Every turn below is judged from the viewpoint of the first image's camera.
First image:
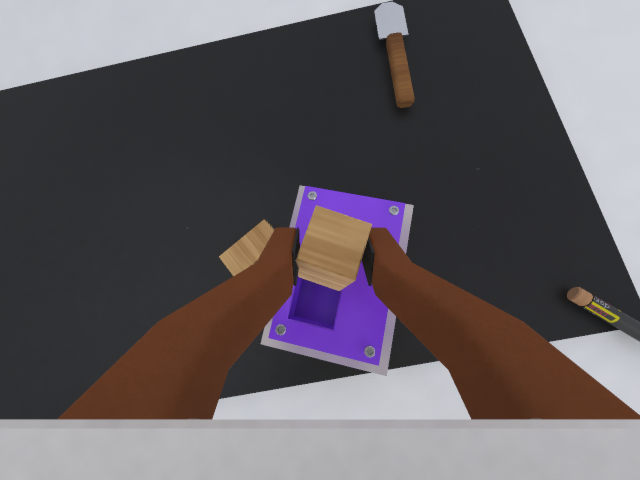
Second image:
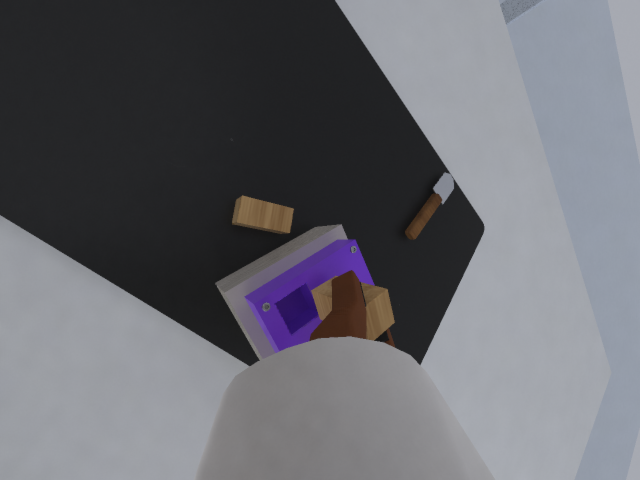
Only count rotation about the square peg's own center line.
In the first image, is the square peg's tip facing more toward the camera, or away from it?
Away
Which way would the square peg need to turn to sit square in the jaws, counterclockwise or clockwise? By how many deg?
Counterclockwise, 19°
